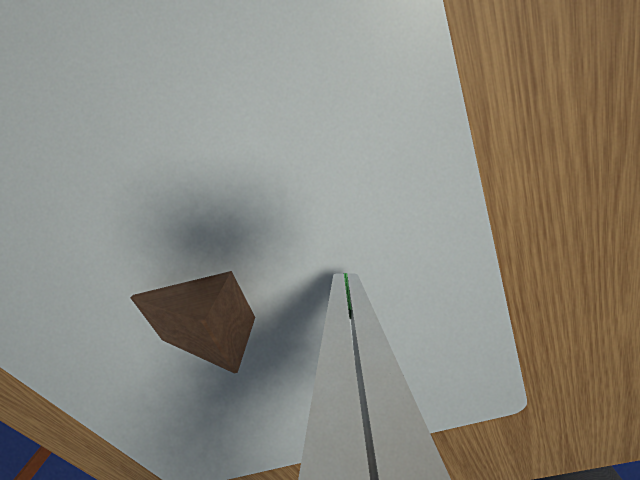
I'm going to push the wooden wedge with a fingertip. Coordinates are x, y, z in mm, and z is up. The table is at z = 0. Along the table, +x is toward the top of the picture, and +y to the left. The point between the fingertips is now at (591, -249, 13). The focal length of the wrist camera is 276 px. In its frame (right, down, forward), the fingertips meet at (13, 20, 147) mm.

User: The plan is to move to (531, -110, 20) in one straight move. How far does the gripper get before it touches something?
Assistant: About 56 mm

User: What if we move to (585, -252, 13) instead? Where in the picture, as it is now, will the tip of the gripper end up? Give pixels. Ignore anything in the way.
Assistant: (350, 286)

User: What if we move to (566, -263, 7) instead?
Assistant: (366, 306)

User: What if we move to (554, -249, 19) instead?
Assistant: (343, 335)
